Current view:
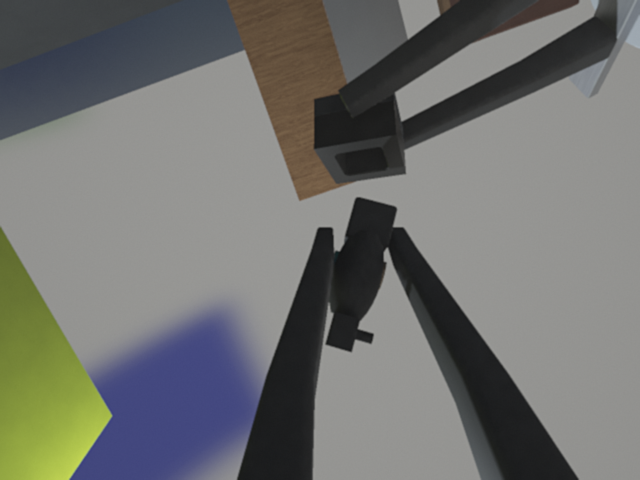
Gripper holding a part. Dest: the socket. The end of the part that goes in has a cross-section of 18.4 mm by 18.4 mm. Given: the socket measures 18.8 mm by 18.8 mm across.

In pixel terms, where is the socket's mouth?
[362, 162]

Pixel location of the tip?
[374, 207]

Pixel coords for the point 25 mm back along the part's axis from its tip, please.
[360, 261]

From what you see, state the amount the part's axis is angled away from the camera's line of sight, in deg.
71

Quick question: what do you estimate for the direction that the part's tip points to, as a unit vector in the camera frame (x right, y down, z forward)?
[0.27, -0.94, 0.21]

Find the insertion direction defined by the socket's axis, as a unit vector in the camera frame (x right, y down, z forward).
[0.00, -0.95, 0.31]

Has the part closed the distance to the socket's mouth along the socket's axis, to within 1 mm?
no

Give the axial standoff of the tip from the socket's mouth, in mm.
14.2

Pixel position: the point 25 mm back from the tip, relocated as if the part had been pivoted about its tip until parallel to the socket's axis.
[377, 262]

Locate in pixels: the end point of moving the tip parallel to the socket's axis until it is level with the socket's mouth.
[373, 178]

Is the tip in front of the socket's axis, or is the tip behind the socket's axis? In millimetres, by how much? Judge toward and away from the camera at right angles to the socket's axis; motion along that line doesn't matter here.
15.2 mm behind

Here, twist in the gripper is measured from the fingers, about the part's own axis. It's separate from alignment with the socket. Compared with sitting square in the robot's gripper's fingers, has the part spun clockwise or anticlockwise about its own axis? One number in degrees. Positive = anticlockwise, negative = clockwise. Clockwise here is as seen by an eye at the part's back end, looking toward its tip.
1

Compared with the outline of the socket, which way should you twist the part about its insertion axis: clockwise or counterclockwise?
Twist it counterclockwise.

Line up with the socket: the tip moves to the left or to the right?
left

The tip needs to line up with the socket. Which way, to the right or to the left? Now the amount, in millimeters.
4.2 mm left

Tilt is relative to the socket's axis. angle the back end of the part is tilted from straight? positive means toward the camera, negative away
-4°

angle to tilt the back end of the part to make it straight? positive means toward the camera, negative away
+4°

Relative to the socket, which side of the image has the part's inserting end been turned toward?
Right

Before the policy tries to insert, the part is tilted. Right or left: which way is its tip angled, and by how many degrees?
Right, 16 degrees

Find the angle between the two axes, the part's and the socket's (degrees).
17
